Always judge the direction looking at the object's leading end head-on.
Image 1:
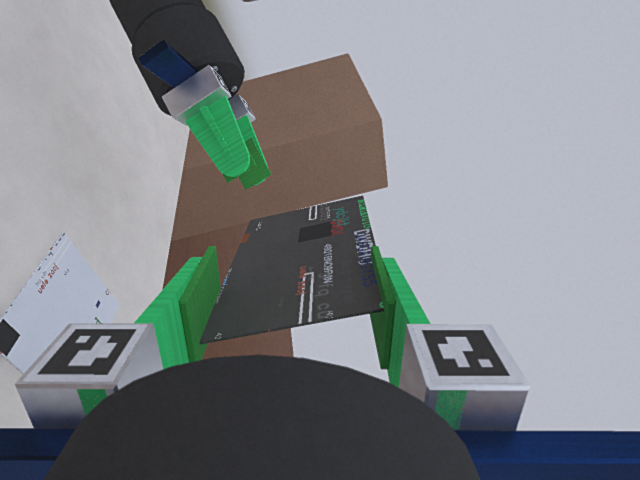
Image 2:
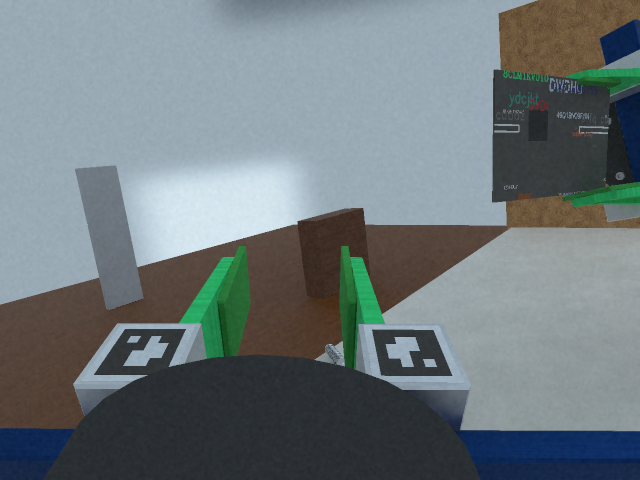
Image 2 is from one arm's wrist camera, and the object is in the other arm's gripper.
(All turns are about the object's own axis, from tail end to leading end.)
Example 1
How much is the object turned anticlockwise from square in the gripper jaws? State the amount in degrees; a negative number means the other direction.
-14
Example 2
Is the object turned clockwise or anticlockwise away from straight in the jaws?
clockwise
